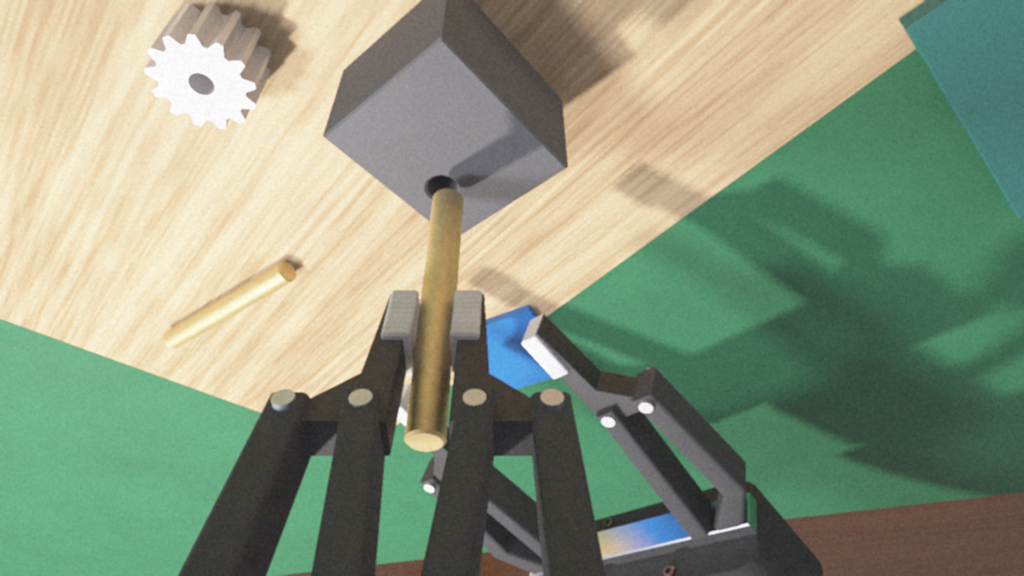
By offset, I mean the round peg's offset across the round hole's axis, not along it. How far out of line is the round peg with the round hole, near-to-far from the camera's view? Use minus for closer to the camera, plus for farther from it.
-2.1 mm

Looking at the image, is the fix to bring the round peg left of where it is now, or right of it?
The fix is to bring it left.

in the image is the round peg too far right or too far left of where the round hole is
too far right

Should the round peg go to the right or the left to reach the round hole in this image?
The left
